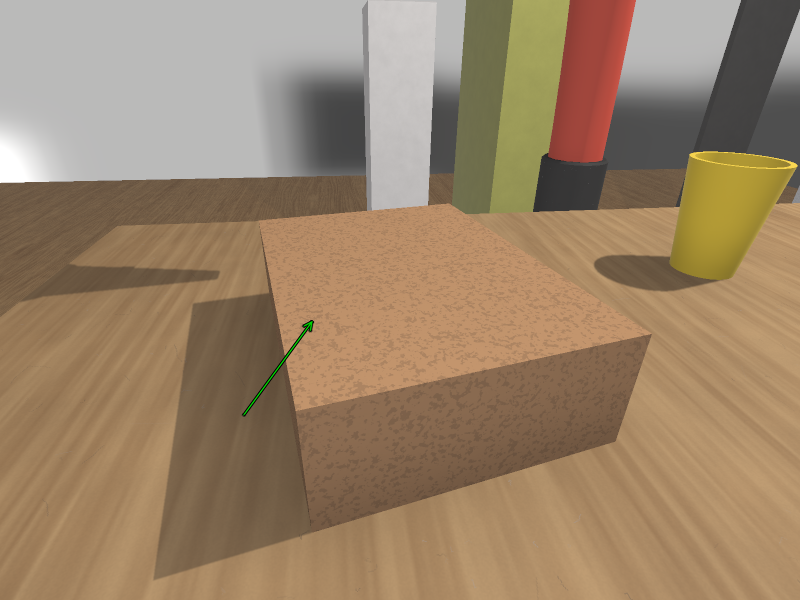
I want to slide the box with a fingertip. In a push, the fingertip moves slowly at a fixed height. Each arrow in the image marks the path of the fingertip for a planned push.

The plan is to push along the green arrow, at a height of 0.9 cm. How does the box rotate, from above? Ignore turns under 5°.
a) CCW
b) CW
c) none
b
